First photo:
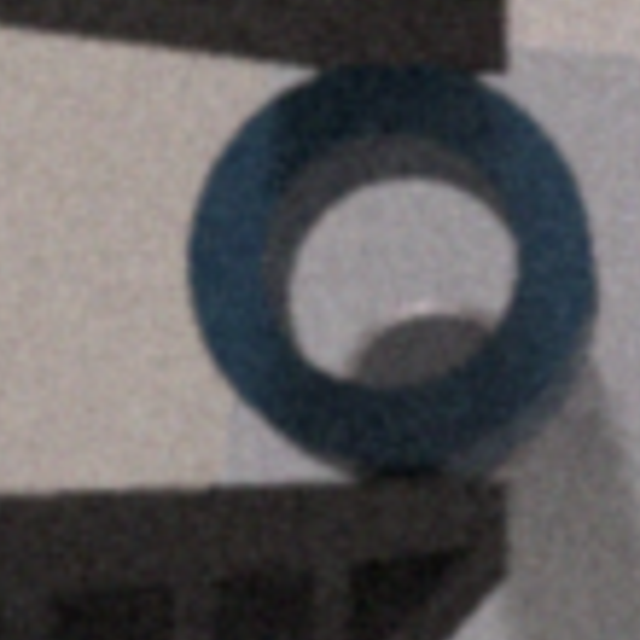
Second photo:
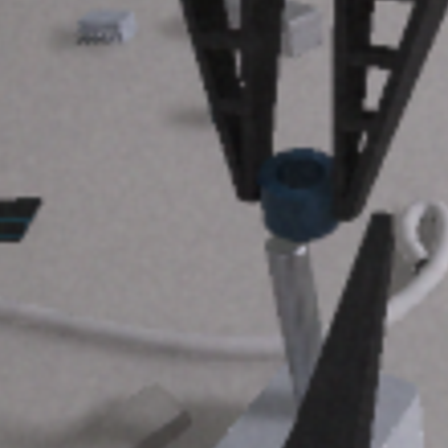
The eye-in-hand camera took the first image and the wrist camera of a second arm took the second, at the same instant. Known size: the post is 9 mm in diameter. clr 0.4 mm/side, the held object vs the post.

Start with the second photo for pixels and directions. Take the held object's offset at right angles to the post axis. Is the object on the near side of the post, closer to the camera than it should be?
Yes
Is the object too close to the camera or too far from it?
Too close
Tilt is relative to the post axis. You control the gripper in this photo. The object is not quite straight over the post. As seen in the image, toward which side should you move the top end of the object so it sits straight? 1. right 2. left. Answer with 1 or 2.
2
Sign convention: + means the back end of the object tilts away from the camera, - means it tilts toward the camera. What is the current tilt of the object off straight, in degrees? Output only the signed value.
-5
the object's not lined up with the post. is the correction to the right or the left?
to the left
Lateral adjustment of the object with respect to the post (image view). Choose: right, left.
Left
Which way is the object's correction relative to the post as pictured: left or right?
Left
